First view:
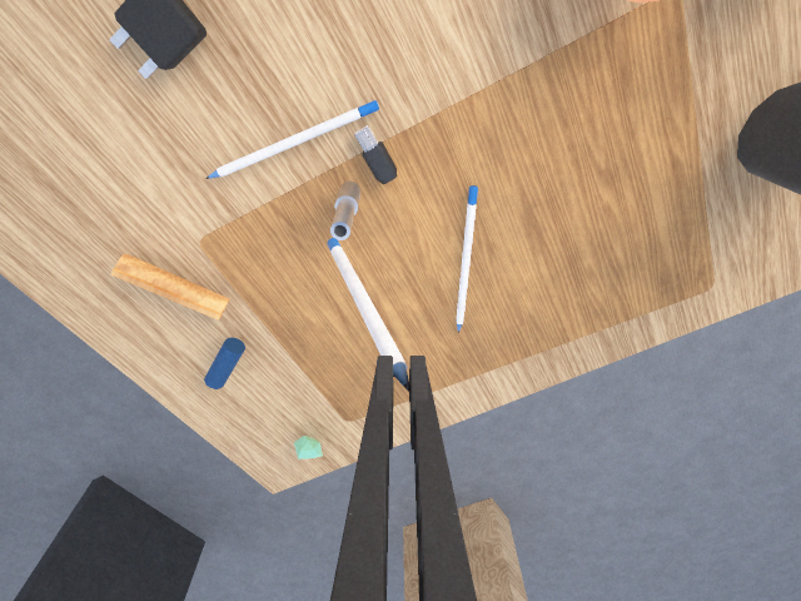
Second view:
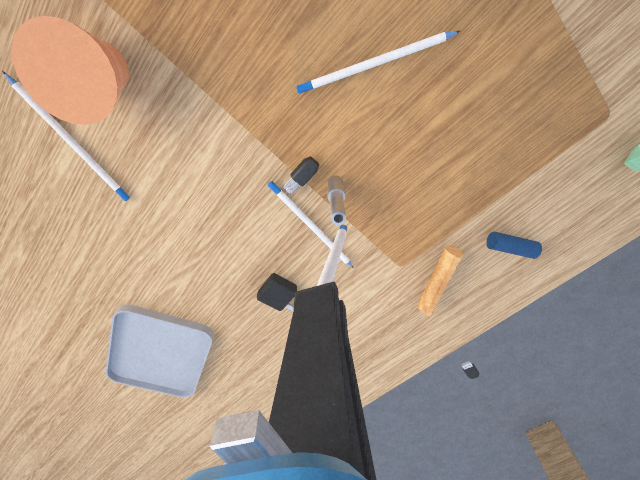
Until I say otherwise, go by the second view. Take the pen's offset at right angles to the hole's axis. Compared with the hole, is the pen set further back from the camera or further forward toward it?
Further back
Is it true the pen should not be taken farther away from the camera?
Yes
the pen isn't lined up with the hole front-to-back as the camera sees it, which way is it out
back, away from the camera
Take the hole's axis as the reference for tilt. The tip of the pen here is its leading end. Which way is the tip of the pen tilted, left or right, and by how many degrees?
Right, 7 degrees
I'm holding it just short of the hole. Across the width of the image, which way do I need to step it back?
To the left.
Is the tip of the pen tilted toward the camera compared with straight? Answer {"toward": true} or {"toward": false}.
{"toward": false}
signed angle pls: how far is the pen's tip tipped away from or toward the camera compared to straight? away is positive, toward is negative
+17°
